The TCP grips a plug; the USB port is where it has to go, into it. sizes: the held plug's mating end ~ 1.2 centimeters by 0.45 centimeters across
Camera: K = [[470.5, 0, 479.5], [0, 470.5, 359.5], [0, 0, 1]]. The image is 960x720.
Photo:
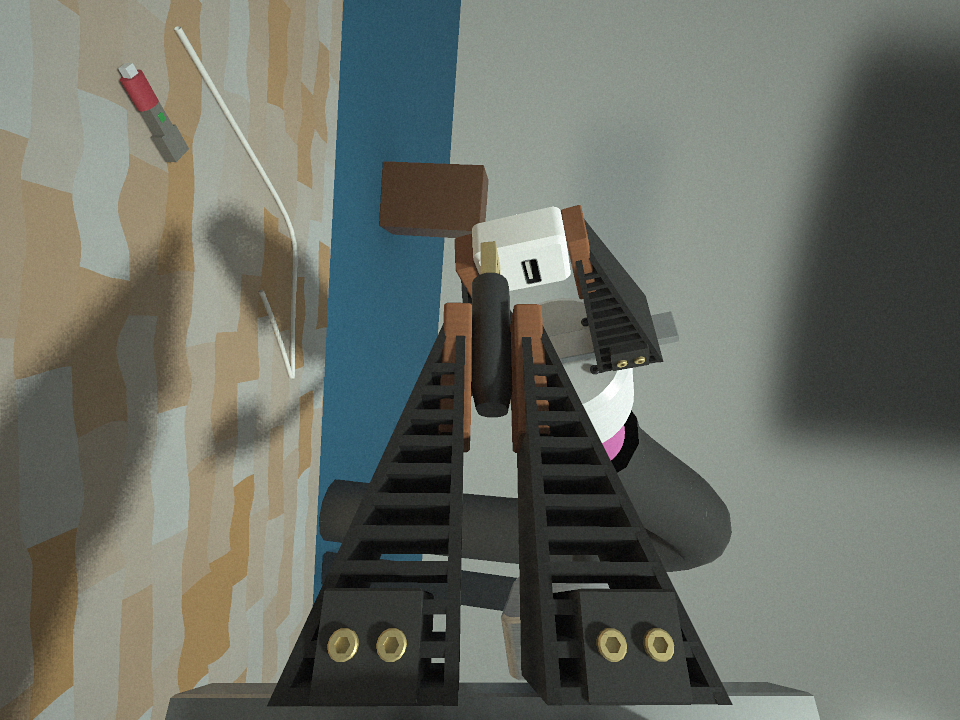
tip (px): [490, 254]
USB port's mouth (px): [531, 271]
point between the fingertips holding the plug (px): [491, 319]
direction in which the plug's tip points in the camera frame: [0.01, -0.89, 0.45]
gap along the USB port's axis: 13.9 mm
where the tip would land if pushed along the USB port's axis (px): [488, 222]
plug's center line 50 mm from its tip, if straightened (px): [501, 401]
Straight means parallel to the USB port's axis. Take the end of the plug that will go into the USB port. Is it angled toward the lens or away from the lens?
Toward the lens
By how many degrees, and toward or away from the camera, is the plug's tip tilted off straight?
4 degrees, toward the camera.
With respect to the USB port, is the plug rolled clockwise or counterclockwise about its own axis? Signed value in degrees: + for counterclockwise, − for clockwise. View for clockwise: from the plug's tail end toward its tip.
-5
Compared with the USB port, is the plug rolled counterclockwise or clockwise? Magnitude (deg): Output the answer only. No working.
clockwise, 5 degrees
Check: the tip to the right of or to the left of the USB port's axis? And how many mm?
left, 12.9 mm
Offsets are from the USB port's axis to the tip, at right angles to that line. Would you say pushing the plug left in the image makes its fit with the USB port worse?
Yes
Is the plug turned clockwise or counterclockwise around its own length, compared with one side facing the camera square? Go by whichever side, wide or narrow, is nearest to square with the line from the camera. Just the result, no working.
counterclockwise
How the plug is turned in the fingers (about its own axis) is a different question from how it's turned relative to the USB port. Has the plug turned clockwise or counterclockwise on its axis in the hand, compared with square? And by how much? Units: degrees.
counterclockwise, 11 degrees
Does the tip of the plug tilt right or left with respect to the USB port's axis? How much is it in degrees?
right, 3 degrees
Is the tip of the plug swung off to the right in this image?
Yes.
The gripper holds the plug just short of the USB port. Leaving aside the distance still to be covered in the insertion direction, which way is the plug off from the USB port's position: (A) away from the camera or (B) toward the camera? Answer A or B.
B
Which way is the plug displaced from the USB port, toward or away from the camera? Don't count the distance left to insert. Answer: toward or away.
toward
